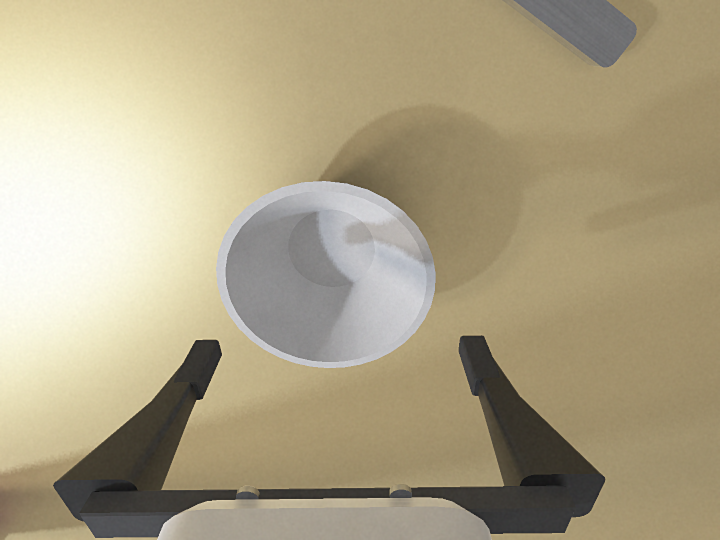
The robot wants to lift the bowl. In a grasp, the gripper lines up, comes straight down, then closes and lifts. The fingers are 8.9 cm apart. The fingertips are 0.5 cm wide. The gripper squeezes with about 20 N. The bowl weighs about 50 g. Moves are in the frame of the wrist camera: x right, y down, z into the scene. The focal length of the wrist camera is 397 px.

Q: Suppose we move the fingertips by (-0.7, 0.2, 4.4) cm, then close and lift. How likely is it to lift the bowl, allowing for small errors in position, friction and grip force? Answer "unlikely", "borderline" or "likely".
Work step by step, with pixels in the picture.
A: Open fingertips: (239, 334) and (422, 331)
Their height above the table: 1.6 cm
Way in: clear.
The fingers overlap it by 1.9 cm from their tips.
They meet a corner or a slope.
That's too steep for friction to hold.
Answer: unlikely
